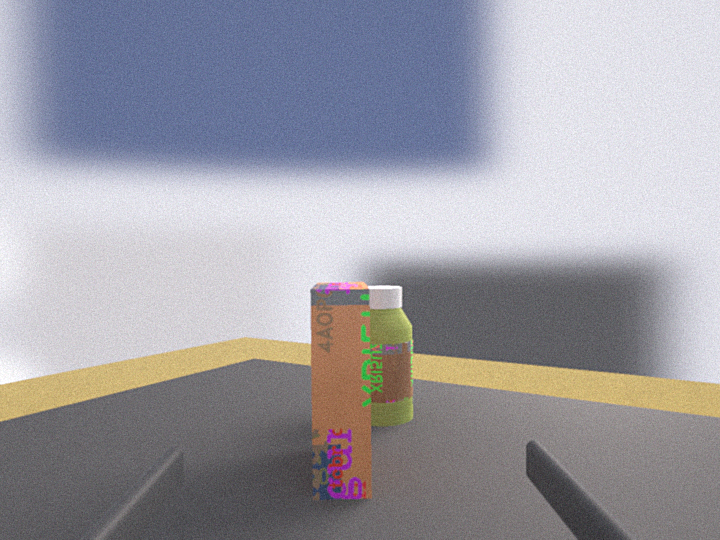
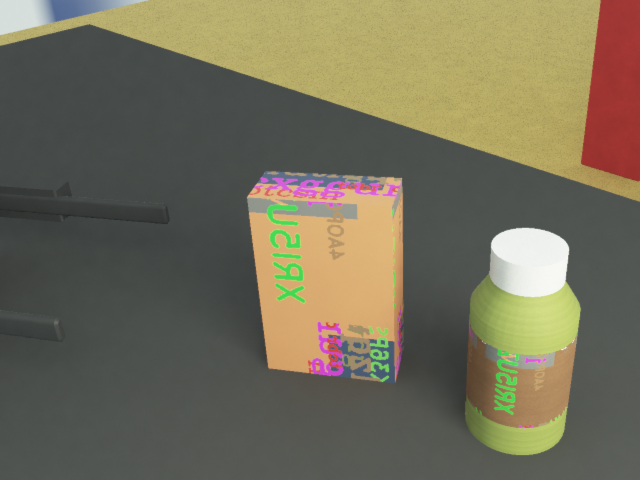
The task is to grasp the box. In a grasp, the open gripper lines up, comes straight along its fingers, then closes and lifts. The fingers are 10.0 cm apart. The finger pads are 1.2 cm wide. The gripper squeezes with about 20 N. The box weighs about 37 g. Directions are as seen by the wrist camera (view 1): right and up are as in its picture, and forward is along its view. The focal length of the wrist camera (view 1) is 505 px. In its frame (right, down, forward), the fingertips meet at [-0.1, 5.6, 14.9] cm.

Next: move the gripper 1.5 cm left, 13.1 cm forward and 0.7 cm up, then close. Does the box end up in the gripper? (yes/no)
yes

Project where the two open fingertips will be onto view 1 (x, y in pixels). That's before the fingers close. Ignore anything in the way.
[239, 360] and [420, 358]

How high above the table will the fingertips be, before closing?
5.0 cm

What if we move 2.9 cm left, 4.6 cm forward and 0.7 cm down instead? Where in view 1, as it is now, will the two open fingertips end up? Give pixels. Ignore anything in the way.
[151, 437] and [411, 432]

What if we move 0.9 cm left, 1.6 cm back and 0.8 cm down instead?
[128, 519] and [509, 512]

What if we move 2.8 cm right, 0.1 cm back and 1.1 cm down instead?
[279, 503] and [620, 497]
